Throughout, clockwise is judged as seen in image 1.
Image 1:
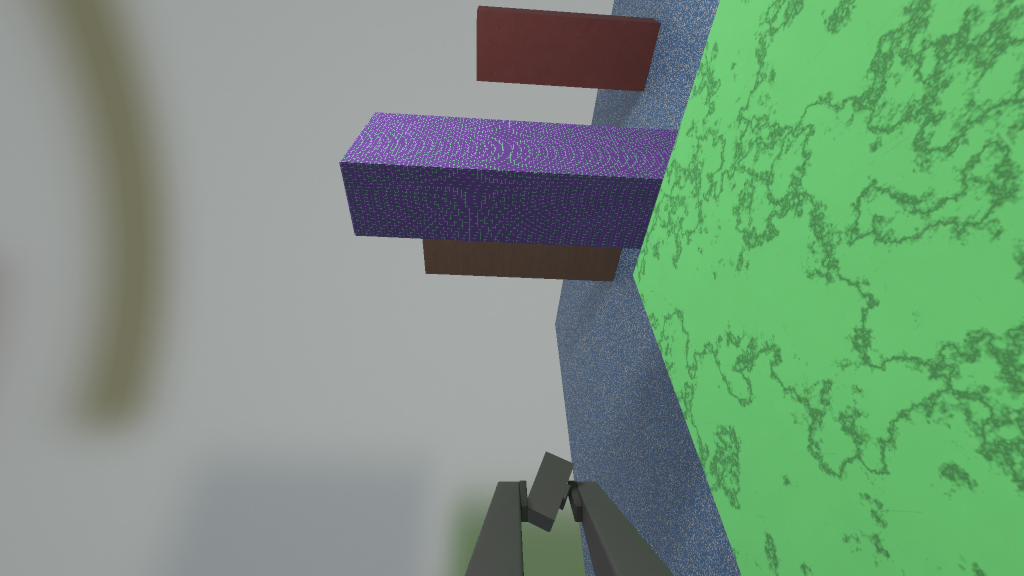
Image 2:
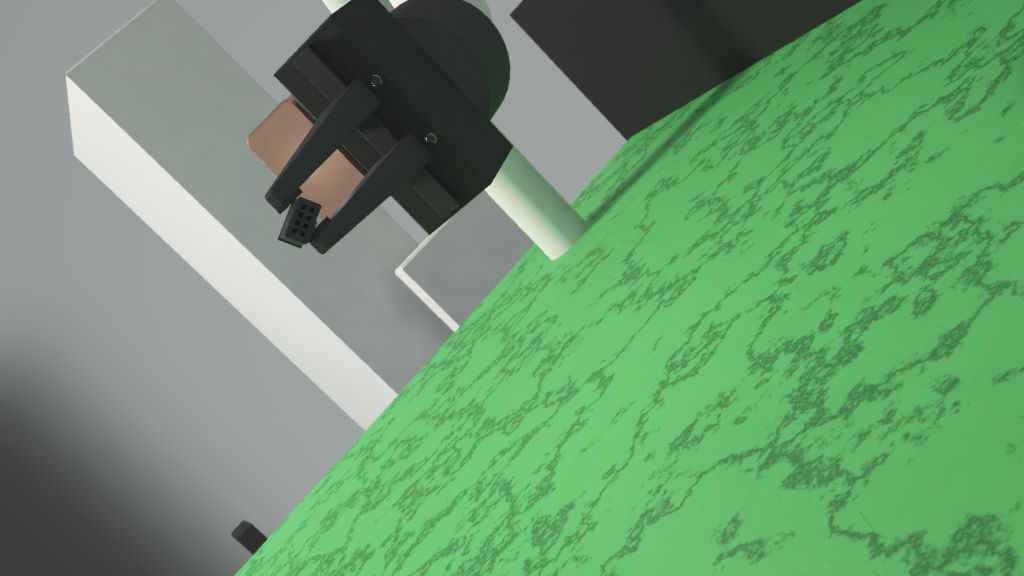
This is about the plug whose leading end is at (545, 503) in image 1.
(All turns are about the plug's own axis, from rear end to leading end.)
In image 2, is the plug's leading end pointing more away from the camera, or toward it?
Toward
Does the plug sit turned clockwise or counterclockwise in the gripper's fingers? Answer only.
Clockwise
